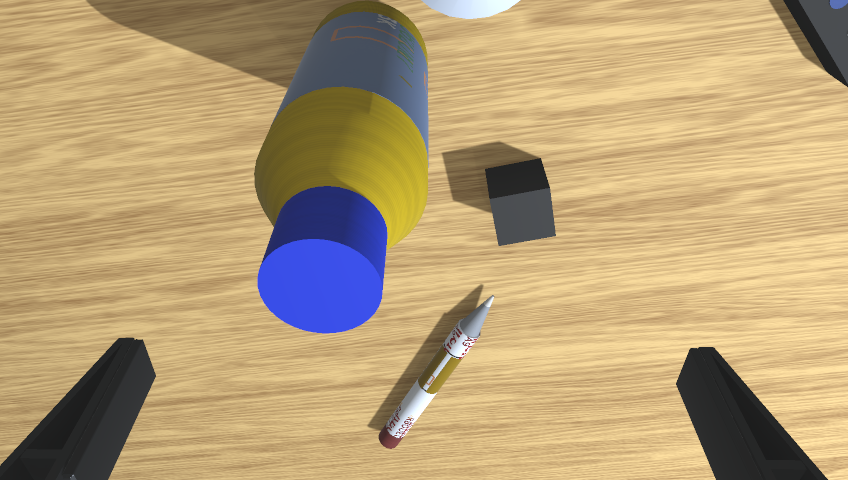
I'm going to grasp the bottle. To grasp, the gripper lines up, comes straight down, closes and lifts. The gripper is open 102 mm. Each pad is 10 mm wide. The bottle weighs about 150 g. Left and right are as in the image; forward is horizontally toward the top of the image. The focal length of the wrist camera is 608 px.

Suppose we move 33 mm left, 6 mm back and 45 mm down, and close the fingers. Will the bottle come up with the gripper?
Yes

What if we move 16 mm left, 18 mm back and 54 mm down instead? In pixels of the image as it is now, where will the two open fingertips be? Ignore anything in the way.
[181, 255] and [545, 261]

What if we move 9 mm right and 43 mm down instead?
[250, 227] and [660, 234]

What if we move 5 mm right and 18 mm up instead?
[139, 435] and [743, 444]

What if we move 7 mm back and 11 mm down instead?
[178, 342] and [656, 350]
